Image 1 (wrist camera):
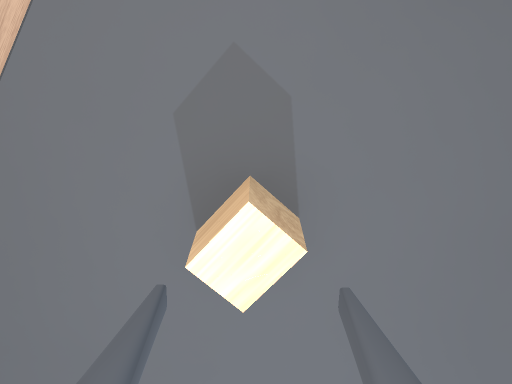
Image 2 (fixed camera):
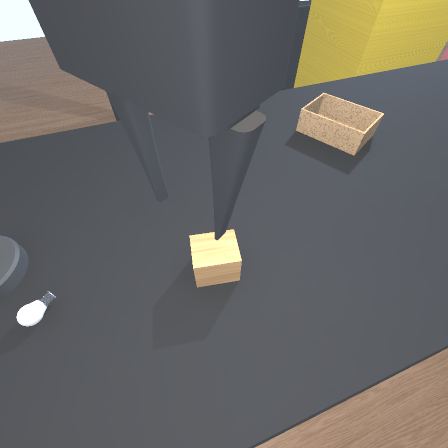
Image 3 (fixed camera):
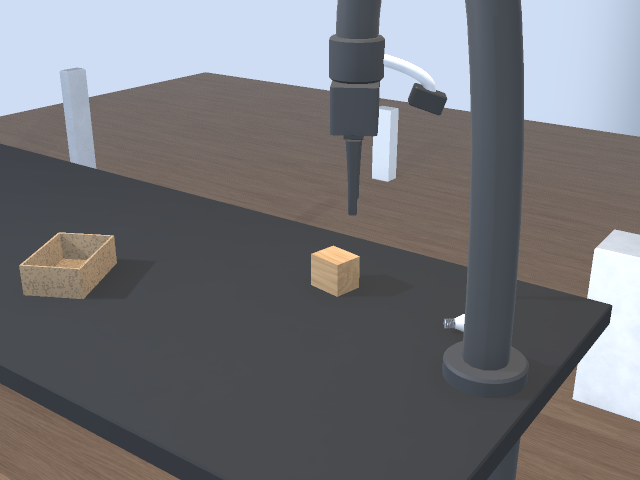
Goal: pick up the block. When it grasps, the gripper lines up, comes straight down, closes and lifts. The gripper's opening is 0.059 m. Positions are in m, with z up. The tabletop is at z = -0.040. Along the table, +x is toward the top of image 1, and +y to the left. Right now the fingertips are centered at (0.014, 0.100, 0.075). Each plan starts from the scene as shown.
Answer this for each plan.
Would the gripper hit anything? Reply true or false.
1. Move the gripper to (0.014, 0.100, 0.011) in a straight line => false
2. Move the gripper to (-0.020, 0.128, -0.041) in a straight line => true
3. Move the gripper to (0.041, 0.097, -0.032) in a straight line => false
